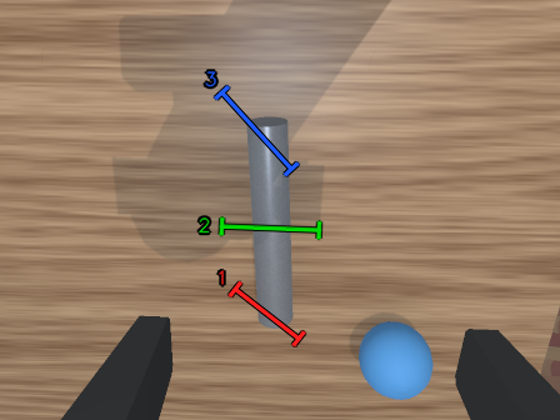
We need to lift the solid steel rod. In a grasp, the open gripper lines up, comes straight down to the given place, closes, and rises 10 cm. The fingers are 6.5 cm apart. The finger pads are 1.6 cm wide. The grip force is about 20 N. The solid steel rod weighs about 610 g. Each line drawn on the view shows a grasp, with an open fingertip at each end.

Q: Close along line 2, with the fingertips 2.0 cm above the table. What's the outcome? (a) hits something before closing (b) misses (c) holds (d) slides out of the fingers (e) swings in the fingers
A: d
